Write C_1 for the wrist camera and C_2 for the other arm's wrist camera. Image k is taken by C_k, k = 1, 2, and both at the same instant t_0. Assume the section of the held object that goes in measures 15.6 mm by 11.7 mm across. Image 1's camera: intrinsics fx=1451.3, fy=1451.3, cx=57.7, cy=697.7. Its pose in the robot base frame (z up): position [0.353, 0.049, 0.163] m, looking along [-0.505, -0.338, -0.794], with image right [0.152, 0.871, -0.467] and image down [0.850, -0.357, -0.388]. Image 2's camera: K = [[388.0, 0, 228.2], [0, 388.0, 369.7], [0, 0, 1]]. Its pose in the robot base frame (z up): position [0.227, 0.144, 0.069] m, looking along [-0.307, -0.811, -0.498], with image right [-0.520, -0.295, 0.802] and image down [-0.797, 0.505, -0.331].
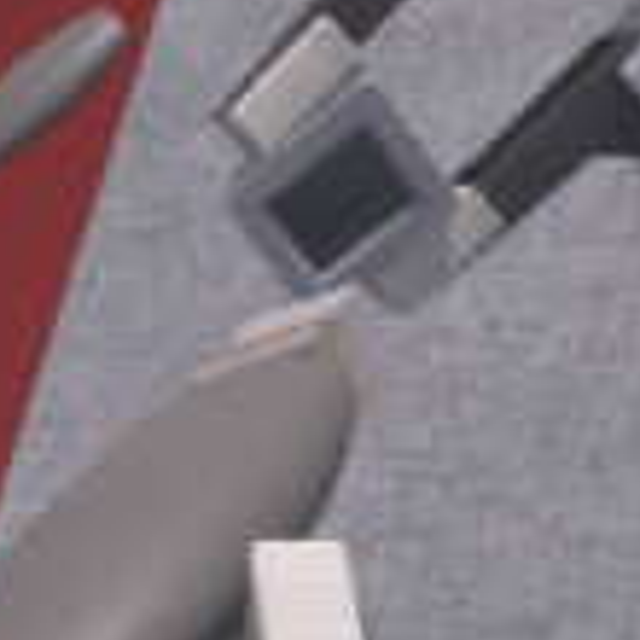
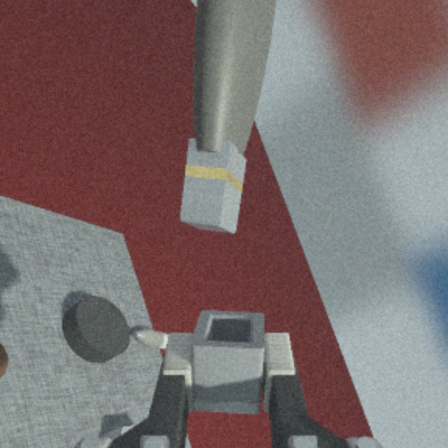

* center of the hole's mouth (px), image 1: (340, 204)
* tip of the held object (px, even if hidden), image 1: (321, 343)
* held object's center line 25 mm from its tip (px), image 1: (254, 426)
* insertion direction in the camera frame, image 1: [0.14, -0.49, 0.86]
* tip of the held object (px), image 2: (209, 227)
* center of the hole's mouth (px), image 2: (230, 327)
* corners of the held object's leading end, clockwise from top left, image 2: (181, 221), (218, 226), (234, 233), (200, 229)
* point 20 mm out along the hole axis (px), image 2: (231, 263)
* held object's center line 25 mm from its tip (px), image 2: (221, 133)
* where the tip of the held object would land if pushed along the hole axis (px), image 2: (209, 314)
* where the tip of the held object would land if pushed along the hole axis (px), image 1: (317, 289)
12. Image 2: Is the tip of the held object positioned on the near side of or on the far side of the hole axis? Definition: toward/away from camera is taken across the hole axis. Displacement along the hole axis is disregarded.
far side
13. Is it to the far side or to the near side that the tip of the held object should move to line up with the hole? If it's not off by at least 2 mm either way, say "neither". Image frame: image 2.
near side
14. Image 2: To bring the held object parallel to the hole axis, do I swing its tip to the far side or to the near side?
far side
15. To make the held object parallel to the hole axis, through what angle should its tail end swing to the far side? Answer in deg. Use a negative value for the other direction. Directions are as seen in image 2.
-18
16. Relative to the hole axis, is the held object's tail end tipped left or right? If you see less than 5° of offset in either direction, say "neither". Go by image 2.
right
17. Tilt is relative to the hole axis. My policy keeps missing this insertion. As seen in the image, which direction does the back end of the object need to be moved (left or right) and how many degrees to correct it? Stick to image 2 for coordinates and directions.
Left, 8 degrees
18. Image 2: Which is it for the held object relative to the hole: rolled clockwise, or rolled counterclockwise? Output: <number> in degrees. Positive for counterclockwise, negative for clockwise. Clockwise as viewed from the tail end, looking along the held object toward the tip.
-15
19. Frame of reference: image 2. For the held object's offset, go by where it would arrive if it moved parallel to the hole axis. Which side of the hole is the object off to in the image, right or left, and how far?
Left, 6 mm
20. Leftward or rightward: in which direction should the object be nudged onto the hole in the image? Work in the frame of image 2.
Rightward
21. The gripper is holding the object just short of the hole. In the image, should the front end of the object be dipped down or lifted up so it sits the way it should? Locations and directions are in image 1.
down
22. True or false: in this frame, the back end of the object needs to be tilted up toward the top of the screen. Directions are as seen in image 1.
True
